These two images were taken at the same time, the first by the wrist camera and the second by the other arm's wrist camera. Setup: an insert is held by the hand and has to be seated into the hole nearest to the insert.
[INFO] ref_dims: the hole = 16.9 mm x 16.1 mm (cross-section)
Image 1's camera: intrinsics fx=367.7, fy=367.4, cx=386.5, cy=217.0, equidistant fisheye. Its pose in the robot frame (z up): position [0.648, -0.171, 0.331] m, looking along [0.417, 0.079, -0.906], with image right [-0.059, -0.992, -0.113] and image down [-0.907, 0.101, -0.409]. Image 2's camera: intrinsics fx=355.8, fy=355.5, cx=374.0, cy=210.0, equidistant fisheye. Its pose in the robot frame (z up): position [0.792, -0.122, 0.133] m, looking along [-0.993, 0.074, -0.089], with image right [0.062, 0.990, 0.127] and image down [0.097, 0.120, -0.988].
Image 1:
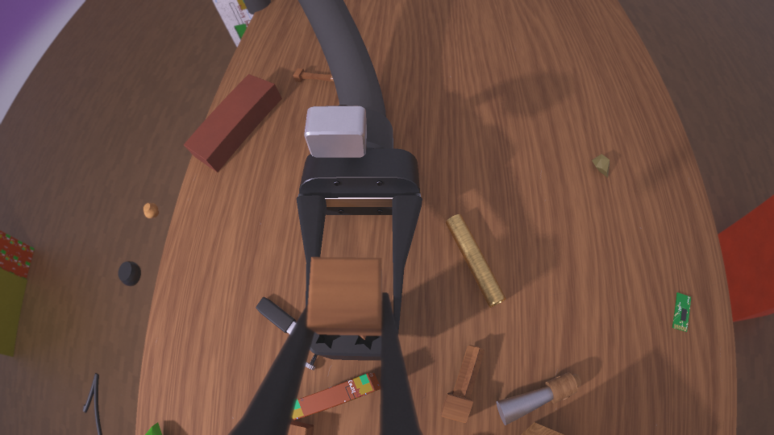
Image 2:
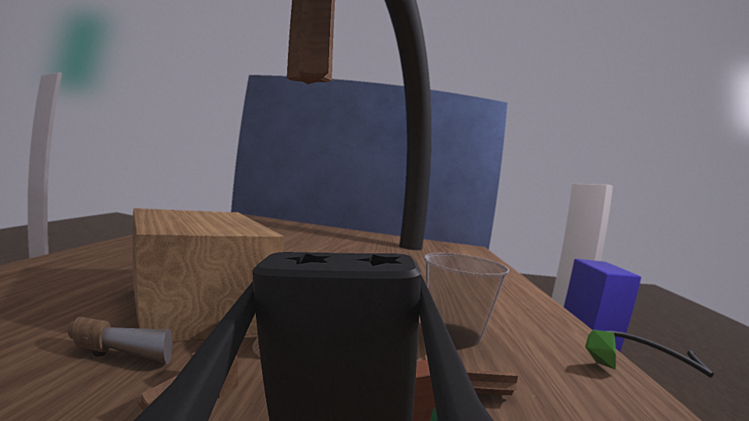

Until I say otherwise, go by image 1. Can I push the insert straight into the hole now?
Yes. It's lined up and straight, so guide it straight in.
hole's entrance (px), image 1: (366, 336)
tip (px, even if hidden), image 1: (359, 323)
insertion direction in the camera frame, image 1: [-0.01, 0.41, 0.91]
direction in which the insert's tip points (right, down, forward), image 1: [0.00, 0.42, 0.91]
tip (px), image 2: (310, 79)
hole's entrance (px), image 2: (309, 258)
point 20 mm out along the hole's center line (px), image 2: (308, 201)
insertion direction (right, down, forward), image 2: [-0.01, 1.00, 0.09]
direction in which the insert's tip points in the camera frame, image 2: [-0.01, 1.00, 0.10]
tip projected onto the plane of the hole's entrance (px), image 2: (309, 258)
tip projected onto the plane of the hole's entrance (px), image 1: (366, 336)
